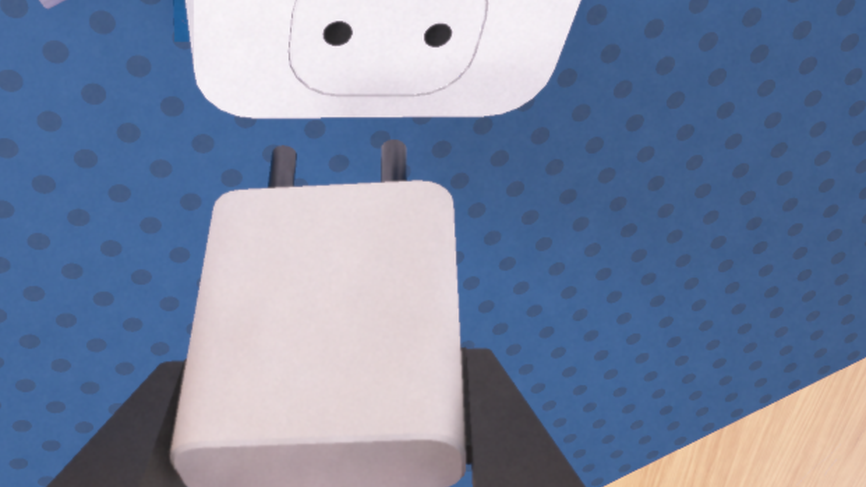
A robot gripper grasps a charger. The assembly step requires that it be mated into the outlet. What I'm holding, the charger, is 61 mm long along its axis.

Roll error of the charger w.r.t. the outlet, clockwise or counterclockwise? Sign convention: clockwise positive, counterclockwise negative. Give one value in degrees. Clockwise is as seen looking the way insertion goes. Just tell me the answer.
-14

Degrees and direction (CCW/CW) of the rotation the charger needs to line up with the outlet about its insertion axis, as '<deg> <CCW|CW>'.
14 CW

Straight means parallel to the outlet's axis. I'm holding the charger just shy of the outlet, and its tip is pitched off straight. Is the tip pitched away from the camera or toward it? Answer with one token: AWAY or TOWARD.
AWAY

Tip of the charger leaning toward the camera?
No

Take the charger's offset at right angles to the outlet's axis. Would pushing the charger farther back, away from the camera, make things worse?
Yes

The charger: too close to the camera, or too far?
Too far

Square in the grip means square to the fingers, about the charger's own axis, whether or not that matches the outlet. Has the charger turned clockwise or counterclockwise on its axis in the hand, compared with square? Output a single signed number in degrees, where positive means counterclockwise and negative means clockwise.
0

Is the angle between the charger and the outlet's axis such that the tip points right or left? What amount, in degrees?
right, 11°

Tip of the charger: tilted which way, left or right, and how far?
11° to the right
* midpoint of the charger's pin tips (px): (339, 150)
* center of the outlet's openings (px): (388, 34)
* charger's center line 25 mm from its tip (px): (332, 259)
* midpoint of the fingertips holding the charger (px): (327, 363)
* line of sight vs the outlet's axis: 39°
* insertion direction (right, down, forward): [-0.21, -0.80, 0.56]
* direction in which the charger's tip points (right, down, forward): [0.00, -0.79, 0.61]
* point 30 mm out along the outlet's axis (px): (425, 149)
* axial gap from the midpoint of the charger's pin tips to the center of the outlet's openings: 22 mm
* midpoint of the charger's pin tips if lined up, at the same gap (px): (414, 114)
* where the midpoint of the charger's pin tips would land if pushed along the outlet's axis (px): (319, 68)
